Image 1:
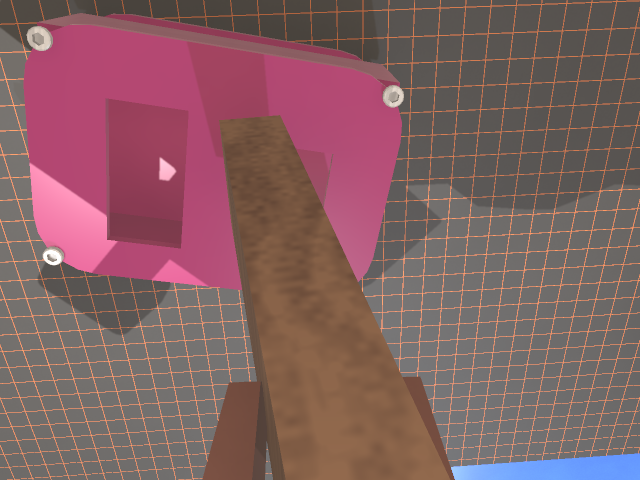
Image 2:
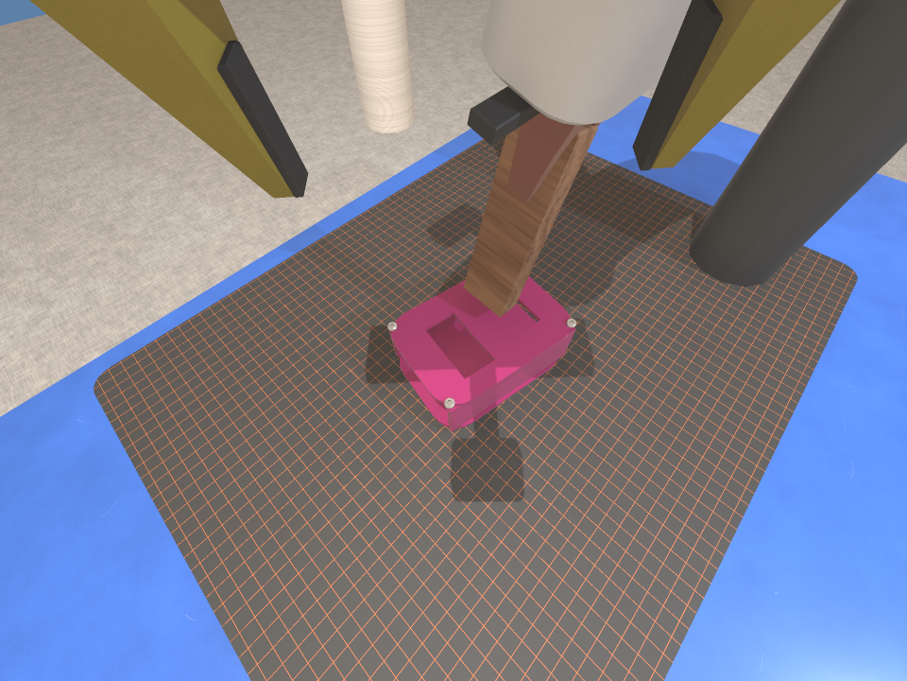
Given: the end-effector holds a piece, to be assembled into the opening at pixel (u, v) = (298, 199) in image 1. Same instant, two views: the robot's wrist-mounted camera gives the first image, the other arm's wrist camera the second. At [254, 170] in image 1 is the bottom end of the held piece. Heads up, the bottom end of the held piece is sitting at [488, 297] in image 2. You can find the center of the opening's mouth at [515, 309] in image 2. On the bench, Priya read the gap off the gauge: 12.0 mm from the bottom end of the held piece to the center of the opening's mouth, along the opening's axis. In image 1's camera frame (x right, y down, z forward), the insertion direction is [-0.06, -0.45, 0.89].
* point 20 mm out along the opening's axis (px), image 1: [299, 225]
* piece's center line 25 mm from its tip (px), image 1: [265, 213]
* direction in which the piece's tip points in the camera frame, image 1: [-0.23, -0.53, 0.82]
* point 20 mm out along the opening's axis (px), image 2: [519, 290]
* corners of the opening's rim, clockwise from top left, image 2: [490, 300], [509, 289], [540, 319], [521, 331]
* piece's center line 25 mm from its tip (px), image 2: [498, 270]
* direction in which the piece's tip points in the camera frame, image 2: [-0.17, 0.58, 0.79]
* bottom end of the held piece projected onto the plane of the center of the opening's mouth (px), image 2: [487, 308]
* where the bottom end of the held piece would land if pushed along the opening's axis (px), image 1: [256, 157]

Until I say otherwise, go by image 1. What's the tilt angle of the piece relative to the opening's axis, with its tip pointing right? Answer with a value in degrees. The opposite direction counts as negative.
-10

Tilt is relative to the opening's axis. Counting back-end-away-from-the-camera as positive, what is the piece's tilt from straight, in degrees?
5 degrees

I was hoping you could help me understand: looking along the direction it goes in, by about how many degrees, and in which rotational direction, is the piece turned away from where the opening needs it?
11° counterclockwise

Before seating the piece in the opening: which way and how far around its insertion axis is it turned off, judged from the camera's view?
counterclockwise 11°

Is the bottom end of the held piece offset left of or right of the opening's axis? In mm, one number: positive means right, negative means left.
-13.8

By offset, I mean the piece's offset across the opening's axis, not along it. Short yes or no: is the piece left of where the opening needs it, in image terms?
Yes

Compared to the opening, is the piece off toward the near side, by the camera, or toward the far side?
Toward the near side, 12.8 mm.

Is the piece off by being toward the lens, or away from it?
Toward the lens, 12.8 mm.
